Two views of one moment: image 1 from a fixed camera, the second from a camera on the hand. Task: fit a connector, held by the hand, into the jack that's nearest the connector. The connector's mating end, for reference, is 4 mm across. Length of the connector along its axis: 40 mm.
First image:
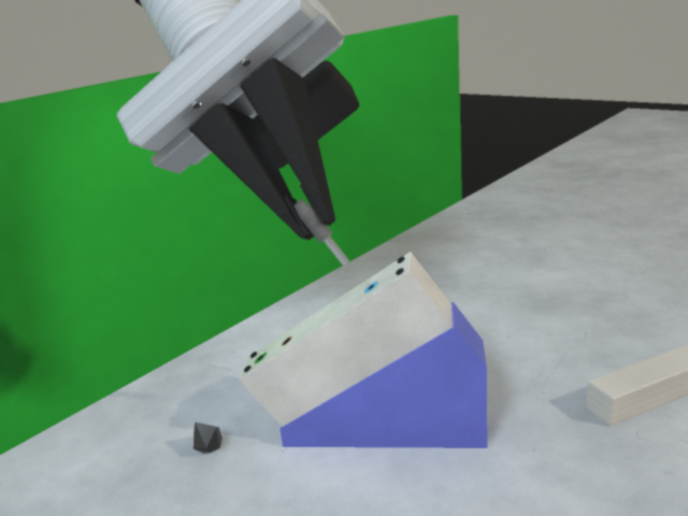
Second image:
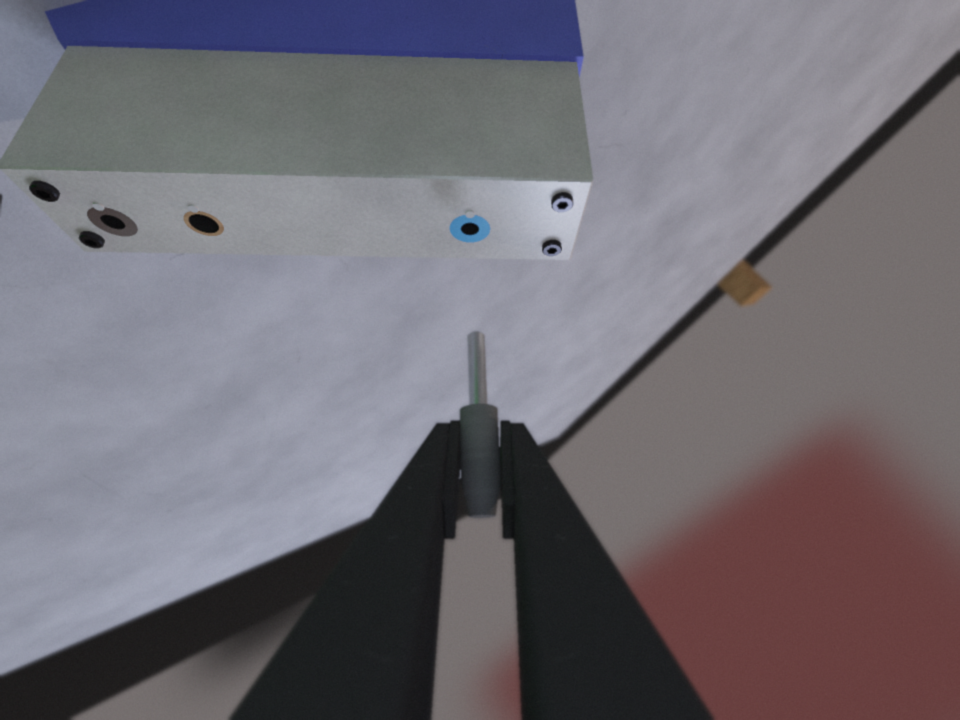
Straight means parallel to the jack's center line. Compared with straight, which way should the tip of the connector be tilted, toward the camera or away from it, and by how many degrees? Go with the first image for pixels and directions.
Toward the camera, 3.9°
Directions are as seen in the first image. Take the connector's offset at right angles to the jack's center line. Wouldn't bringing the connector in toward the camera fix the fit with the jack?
No
